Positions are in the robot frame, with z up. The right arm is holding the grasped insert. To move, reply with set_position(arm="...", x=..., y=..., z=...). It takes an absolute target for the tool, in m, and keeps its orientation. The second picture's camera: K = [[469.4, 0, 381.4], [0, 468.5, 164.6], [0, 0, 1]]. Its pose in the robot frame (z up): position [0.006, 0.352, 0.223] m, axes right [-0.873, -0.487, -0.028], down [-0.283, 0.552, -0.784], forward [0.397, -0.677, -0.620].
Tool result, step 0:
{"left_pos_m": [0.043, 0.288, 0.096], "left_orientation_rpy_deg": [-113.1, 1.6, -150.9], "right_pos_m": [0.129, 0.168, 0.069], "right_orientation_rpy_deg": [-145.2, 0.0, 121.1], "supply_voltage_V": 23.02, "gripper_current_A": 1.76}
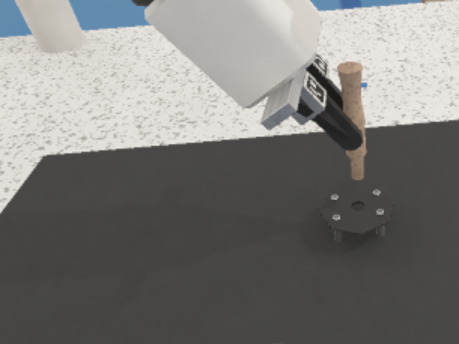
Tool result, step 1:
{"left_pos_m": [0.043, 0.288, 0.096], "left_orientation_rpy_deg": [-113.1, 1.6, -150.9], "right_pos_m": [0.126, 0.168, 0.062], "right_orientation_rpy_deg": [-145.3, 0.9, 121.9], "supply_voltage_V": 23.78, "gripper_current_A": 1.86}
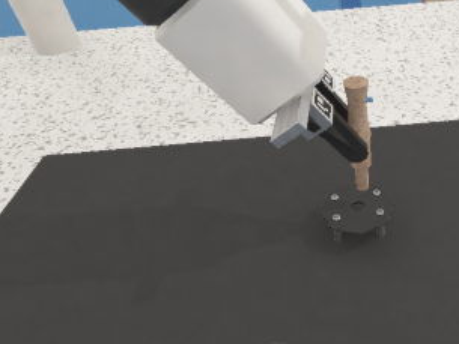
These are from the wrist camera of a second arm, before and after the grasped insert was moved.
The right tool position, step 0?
[0.129, 0.168, 0.069]
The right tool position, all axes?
[0.126, 0.168, 0.062]
